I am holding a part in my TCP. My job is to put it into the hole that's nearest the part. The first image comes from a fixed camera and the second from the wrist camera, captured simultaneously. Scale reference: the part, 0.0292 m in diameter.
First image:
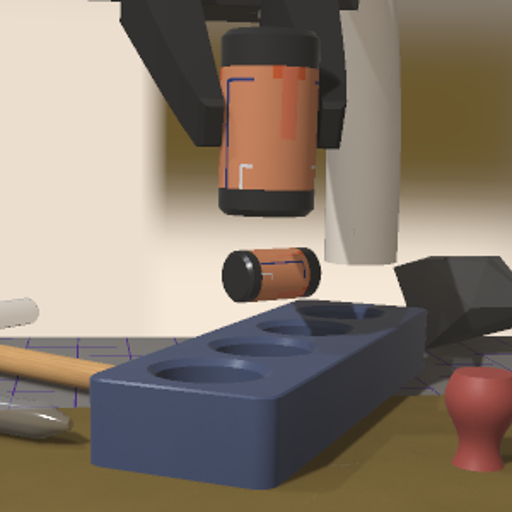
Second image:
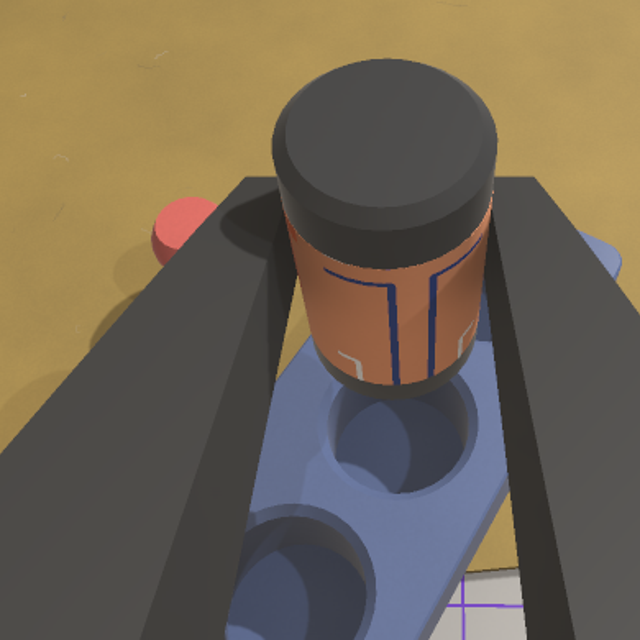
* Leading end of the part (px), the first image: [265, 214]
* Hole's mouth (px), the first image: [262, 346]
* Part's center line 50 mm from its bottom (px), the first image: [270, 42]
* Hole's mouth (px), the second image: [397, 420]
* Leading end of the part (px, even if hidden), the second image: [394, 328]
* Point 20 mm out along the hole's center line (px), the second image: [395, 380]
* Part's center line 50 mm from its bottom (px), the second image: [385, 143]
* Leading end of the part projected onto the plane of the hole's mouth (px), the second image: [399, 419]
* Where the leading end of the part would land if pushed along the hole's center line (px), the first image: [262, 346]
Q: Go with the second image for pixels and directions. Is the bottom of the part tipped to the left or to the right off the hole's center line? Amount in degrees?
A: 0.0 deg
